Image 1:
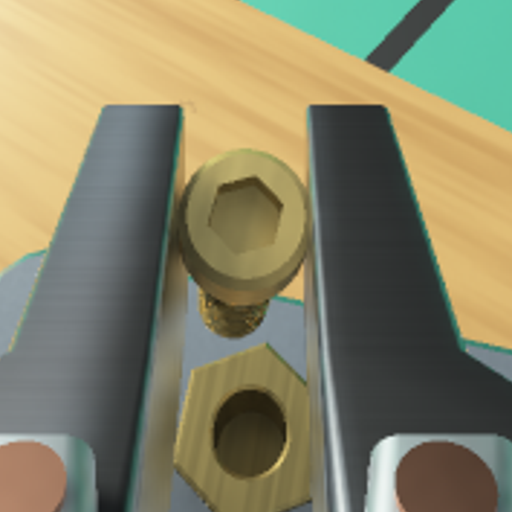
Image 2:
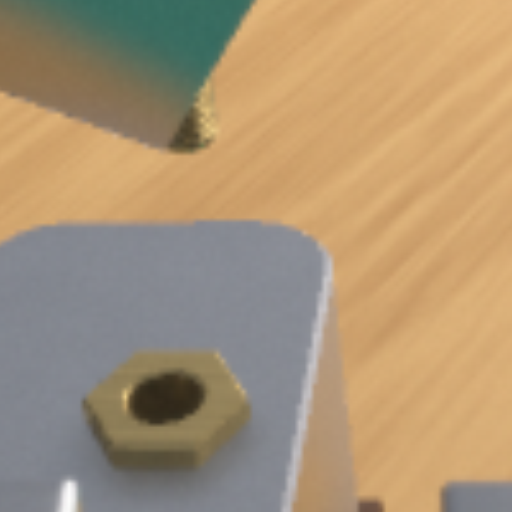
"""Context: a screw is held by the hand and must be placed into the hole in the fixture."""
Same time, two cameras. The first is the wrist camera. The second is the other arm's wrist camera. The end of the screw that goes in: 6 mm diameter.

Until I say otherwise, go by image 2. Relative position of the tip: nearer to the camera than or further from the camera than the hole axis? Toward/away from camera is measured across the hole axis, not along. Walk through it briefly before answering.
Tip at (186, 135), hole at (164, 396)
Gap along the axis ≈ 27.4 mm
Pushed straight in, it lands at (217, 381)
Its miss has a component of 6.6 px further from the camera
Scale that way ≈ 6.77 px/mm
Offset = 6.6 / 6.77 = 1.0 mm
Final answer: further
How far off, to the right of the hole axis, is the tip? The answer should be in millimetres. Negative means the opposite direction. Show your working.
Tip at (186, 135), hole at (164, 396)
Gap along the axis ≈ 27.4 mm
Pushed straight in, it lands at (217, 381)
Its miss has a component of 54.4 px to the right
Scale that way ≈ 10.61 px/mm
Offset = 54.4 / 10.61 = 5.1 mm
Final answer: +5.1
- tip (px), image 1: (233, 300)
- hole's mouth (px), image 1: (249, 431)
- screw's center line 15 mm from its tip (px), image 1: (241, 244)
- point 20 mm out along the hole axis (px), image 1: (247, 389)
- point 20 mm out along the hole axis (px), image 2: (140, 217)
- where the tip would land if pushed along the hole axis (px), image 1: (239, 372)
